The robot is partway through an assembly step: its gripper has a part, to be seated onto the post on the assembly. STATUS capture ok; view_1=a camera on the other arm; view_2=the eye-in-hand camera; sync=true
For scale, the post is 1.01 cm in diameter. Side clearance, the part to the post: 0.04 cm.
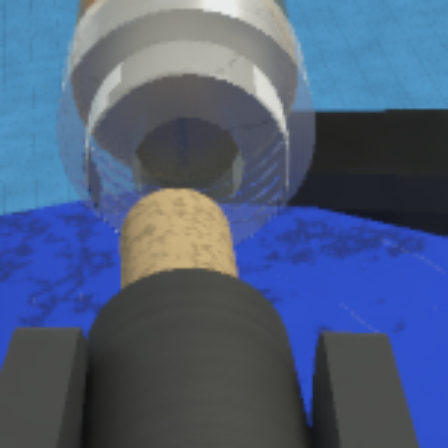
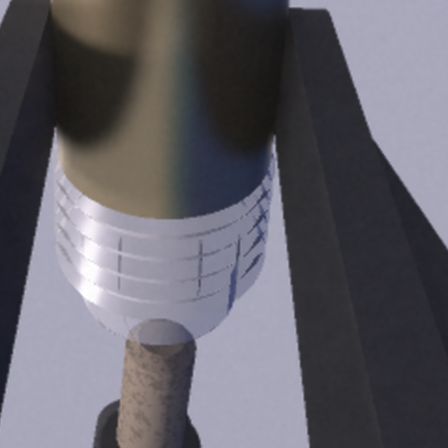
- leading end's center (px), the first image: [187, 169]
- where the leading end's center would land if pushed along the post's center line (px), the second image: [151, 346]
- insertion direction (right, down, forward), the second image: [-0.08, 0.86, 0.50]

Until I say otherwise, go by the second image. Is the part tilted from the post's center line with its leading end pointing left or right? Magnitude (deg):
right, 3 deg

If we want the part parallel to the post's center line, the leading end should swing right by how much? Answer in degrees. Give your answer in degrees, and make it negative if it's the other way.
-3
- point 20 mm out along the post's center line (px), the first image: [166, 150]
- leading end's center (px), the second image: [158, 284]
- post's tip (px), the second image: [162, 336]
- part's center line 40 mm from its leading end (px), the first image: [182, 24]
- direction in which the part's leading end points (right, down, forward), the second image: [-0.02, 0.85, 0.53]

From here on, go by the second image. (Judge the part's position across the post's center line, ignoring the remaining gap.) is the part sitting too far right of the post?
no

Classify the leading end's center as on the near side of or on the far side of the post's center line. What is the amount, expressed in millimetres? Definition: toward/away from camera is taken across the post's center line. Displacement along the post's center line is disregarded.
near side, 2 mm

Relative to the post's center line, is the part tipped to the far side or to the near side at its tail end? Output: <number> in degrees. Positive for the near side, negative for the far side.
+2
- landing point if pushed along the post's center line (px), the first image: [194, 218]
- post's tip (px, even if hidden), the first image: [174, 231]
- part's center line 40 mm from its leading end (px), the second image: [168, 25]
